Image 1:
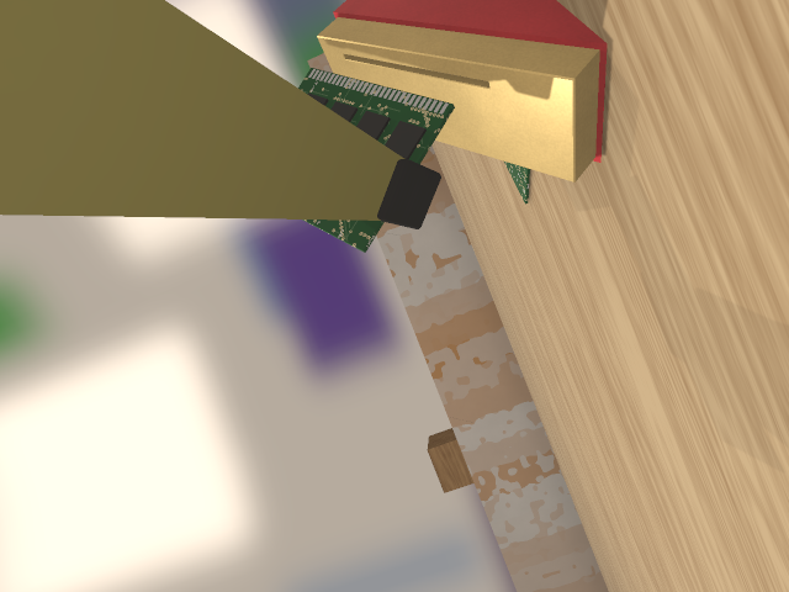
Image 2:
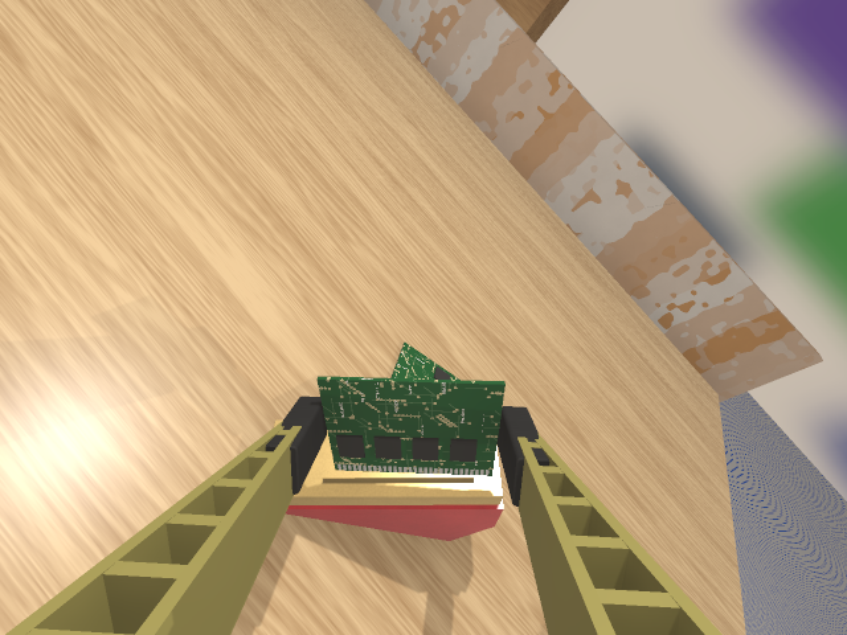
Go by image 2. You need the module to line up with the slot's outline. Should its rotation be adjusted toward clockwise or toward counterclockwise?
It should be adjusted toward counterclockwise.

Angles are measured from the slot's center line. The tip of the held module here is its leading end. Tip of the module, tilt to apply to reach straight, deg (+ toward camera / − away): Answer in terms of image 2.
-15°

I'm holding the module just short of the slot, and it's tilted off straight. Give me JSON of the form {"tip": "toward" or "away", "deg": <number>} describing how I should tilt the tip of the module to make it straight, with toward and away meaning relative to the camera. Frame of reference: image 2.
{"tip": "away", "deg": 15}

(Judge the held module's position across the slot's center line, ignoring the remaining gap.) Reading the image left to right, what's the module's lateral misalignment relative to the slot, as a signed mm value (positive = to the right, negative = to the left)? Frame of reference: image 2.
+6.2 mm

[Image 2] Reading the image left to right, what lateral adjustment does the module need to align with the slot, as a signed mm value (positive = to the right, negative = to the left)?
-6.2 mm
